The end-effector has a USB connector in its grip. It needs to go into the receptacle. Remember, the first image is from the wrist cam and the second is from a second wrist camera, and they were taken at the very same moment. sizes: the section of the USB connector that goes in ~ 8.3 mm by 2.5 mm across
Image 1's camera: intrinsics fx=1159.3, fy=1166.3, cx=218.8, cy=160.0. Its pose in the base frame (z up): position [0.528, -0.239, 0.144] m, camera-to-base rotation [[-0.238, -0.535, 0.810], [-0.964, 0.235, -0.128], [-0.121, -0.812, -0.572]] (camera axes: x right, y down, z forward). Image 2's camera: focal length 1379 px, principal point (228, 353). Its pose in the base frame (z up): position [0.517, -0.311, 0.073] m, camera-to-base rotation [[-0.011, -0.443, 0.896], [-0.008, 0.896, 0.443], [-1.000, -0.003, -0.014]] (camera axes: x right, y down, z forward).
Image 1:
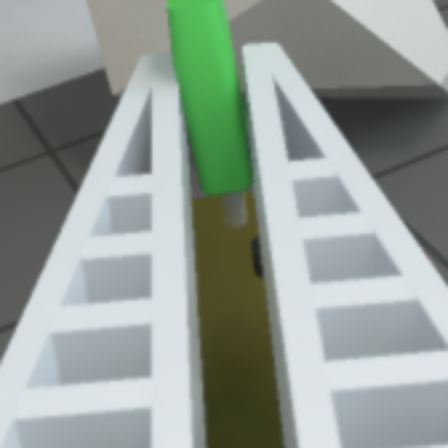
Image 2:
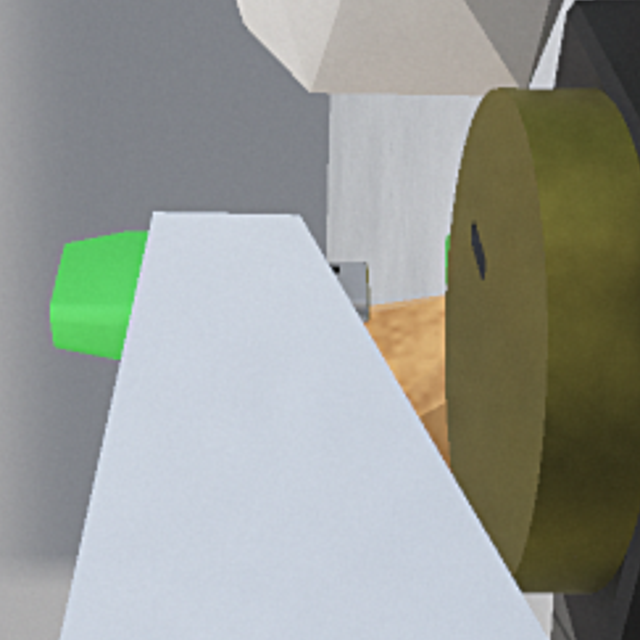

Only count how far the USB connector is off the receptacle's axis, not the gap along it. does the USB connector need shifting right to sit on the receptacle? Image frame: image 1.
yes
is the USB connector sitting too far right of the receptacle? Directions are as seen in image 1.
no
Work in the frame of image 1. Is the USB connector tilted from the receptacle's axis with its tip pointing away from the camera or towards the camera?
towards
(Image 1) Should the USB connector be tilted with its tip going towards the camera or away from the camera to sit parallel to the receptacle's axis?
away
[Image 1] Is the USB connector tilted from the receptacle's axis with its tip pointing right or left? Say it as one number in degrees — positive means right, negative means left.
3
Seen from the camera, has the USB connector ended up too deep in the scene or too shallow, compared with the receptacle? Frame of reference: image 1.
Too shallow
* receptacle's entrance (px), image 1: (262, 256)
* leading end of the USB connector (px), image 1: (235, 208)
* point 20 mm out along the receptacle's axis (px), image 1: (245, 127)
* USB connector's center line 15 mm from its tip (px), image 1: (213, 102)
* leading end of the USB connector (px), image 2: (368, 291)
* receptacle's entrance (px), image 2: (478, 250)
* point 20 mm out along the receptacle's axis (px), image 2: (272, 249)
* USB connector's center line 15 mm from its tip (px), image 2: (213, 292)
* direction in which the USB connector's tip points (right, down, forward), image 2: [1.00, -0.01, -0.06]
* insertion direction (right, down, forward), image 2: [1.00, 0.00, 0.01]
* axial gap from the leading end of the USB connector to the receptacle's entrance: 10.8 mm
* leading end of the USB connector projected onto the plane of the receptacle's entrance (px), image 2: (480, 291)
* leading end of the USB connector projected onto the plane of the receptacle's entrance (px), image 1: (245, 276)
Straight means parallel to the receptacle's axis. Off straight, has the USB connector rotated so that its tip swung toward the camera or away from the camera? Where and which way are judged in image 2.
Toward the camera
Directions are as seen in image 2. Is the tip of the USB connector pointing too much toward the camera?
Yes
